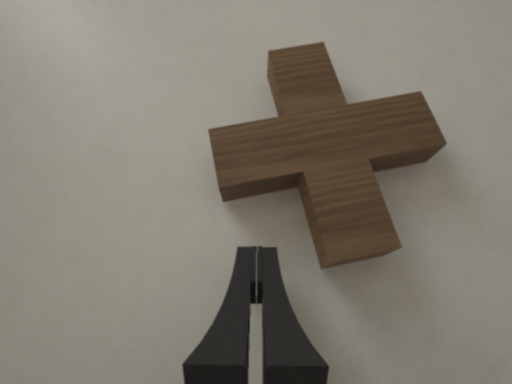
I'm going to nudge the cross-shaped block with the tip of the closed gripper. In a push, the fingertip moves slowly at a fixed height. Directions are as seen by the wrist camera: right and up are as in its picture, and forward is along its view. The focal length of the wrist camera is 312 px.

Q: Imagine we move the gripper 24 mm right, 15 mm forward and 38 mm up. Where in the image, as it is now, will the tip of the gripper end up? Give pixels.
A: (309, 163)

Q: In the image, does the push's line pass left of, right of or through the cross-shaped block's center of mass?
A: Through it

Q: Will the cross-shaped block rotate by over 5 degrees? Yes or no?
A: No

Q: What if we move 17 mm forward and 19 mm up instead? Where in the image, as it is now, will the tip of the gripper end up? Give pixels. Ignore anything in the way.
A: (256, 205)

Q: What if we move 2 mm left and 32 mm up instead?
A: (252, 174)

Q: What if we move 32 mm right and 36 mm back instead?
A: (370, 282)

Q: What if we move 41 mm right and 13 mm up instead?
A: (360, 222)

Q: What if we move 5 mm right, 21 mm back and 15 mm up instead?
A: (272, 223)
